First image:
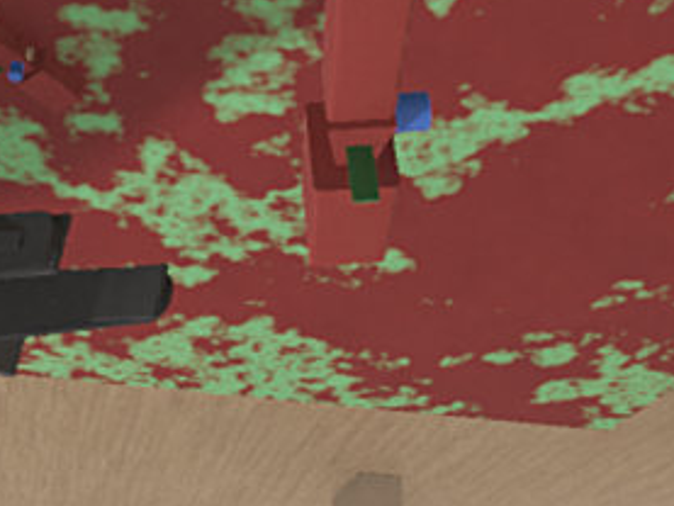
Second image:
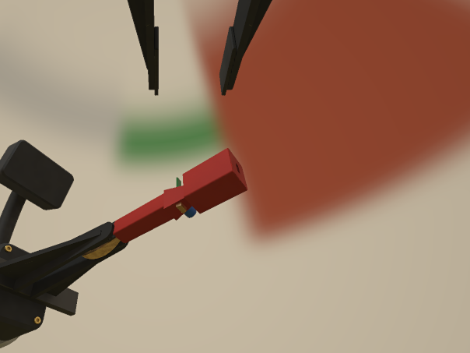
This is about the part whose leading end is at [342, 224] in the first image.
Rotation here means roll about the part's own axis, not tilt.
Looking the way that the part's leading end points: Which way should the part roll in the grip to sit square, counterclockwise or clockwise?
Clockwise
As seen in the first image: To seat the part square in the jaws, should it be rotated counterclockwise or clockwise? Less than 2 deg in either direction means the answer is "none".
Clockwise
